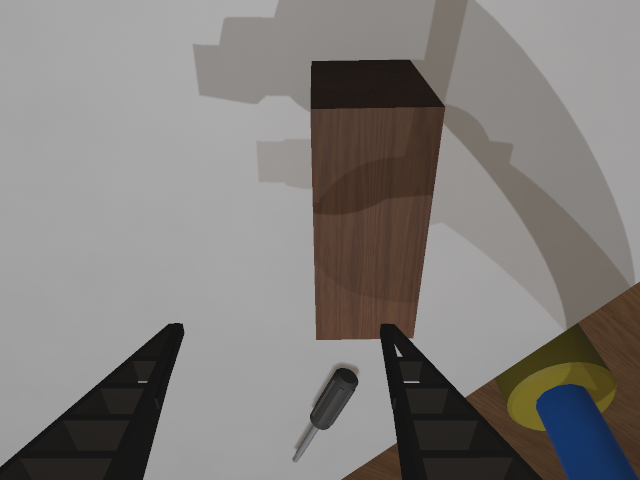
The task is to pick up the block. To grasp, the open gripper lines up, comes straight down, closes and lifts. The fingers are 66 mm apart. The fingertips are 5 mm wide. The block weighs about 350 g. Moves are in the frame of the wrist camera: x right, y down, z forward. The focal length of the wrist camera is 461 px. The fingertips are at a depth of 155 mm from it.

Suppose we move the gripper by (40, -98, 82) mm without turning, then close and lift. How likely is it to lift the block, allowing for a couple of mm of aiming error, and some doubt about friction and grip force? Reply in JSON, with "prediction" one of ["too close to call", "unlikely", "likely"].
{"prediction": "too close to call"}

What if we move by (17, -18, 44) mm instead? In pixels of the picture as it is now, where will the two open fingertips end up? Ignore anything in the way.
(254, 265) and (407, 266)

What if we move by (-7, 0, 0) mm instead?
(162, 328) and (359, 328)

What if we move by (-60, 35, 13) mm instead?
(30, 418) and (212, 418)

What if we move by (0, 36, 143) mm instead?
(249, 341) and (351, 341)

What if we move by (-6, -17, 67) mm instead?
(212, 265) and (349, 265)

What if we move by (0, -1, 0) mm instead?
(183, 324) and (380, 325)

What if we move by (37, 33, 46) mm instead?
(299, 383) and (449, 383)
